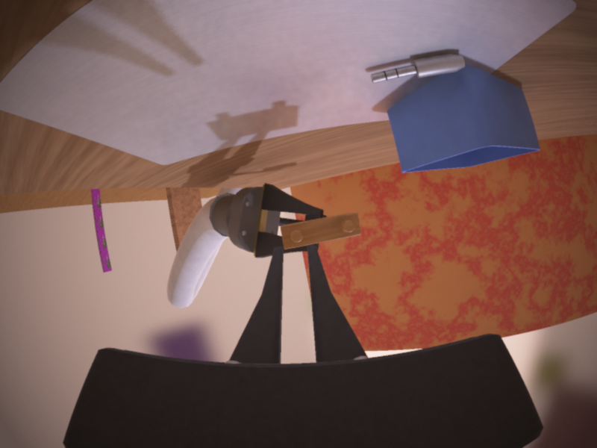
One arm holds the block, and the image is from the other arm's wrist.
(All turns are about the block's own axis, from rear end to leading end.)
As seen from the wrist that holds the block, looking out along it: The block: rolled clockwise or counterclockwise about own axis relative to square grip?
clockwise
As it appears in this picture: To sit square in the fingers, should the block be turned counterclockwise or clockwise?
clockwise
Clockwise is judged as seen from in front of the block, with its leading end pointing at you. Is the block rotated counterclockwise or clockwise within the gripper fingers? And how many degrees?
counterclockwise, 19°
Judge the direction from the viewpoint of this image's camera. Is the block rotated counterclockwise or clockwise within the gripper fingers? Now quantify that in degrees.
counterclockwise, 19°
